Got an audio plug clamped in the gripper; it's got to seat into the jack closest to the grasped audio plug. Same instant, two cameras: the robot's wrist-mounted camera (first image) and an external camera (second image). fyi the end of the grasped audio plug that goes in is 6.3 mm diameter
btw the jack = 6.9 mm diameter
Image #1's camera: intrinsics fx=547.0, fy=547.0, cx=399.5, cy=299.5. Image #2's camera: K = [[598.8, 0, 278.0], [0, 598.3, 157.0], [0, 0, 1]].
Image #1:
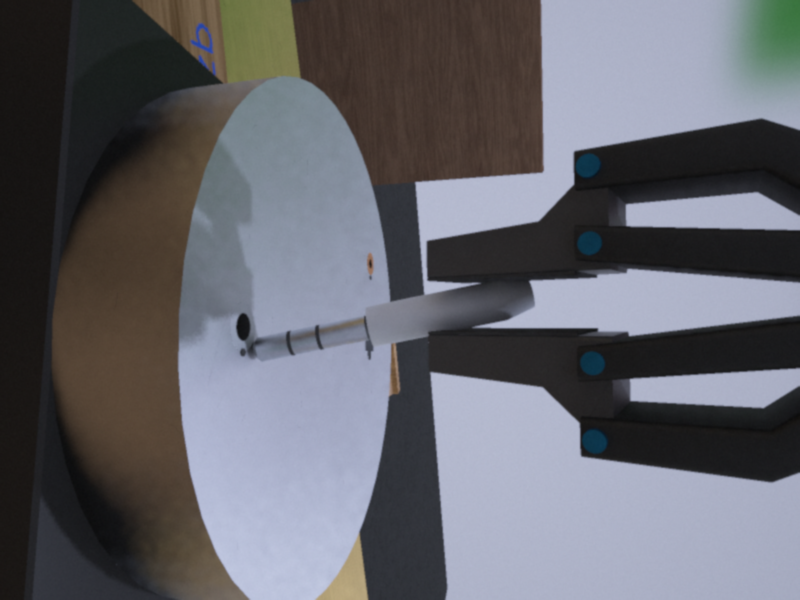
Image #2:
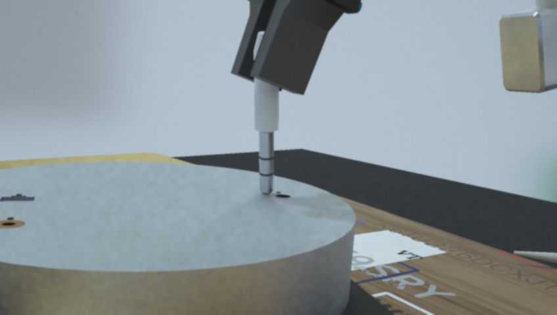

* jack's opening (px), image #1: (243, 326)
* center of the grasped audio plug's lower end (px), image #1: (256, 350)
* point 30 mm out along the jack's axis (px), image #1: (359, 325)
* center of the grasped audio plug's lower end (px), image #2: (266, 191)
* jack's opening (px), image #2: (283, 196)
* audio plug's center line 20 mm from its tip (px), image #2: (266, 150)
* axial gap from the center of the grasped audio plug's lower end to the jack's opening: 0.7 mm
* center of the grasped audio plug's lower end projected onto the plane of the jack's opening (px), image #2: (266, 193)
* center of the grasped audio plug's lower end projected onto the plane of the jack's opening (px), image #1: (254, 350)

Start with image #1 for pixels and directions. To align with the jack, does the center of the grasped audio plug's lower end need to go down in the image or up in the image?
up

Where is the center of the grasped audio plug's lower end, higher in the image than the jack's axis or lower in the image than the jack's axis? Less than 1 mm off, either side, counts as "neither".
lower

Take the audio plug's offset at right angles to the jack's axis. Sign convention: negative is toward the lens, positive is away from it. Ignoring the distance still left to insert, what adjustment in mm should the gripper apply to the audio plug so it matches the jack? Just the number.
-5.6

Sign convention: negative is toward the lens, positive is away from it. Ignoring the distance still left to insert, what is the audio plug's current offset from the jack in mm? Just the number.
5.6

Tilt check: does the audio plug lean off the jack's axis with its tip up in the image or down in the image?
down

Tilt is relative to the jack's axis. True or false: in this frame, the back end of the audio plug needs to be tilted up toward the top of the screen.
False

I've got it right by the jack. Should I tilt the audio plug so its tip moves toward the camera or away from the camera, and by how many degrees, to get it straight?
Tip away from the camera, 8°

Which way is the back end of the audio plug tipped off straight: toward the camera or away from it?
The back end is tipped away from the camera.

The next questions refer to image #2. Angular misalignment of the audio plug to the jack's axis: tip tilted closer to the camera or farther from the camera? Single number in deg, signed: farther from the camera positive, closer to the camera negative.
13

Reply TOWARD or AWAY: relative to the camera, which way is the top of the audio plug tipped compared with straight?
TOWARD
